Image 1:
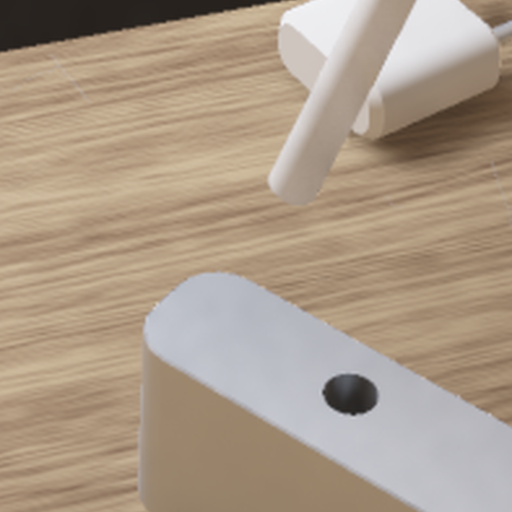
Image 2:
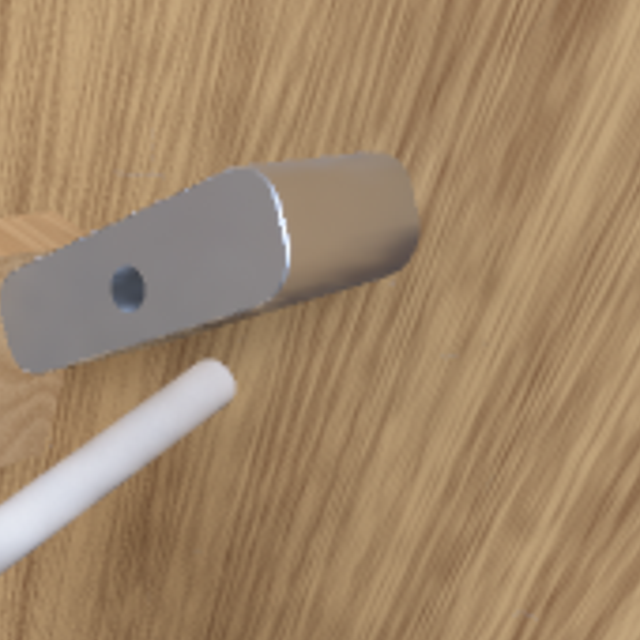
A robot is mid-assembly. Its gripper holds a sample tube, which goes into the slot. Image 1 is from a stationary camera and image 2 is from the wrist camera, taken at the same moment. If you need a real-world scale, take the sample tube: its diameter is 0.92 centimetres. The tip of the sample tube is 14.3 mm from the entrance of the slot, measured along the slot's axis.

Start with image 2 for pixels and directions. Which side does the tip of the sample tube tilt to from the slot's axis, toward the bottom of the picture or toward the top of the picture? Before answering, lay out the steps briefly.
Tip at [217, 379]
50 mm back along its center line: [5, 535]
If it were straight, that would be at [1, 442]
The difference has a component of 98.2 px toward the bottom of the picture
At about 6.4 px/mm, that's 98.2 / 6.4 = 15.3 mm
Its back end leans asin(15.3 / 50) = 18° that way, so its tip points toward the top of the picture
So: Up
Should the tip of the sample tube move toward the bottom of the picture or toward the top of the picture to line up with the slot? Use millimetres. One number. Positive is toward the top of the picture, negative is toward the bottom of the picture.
+20.7
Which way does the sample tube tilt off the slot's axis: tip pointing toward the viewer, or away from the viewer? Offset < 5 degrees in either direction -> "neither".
Toward
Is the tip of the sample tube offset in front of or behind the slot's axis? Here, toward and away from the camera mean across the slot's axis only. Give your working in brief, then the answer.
Image 2: tip at [217, 379], slot at [127, 289]
Image 1: tip at [290, 190], slot at [350, 394]
Let g be the gap along the axis, d the offset away from image 2's camera, and s the offset downward in image 2
s ≈ 20.7 mm
In image 2 it looks -13.2 mm out along the axis: 0.7 g + 0.72 d - 0.05 s = -13.2
In image 1 it looks 34.8 mm out along the axis: 0.68 g - 0.4 d + 0.62 s = 34.8
Solving: g = 14.2 mm, d = -30.7 mm
So: In front
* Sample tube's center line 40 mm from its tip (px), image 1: [379, 13]
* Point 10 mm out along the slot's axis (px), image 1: [355, 354]
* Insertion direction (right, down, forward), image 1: [-0.01, 0.76, 0.65]
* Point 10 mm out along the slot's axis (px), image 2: [93, 296]
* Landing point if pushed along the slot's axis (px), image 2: [267, 365]
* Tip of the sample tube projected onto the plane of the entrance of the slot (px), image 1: [286, 247]
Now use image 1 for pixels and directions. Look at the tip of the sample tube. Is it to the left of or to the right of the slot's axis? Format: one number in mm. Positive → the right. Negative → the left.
-13.9
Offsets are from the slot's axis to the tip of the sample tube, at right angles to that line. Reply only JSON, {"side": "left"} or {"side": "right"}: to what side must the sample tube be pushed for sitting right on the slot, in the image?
{"side": "right"}
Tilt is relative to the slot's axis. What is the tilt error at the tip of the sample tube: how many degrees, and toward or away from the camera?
10° toward the camera
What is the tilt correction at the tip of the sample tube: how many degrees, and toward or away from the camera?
10° away from the camera
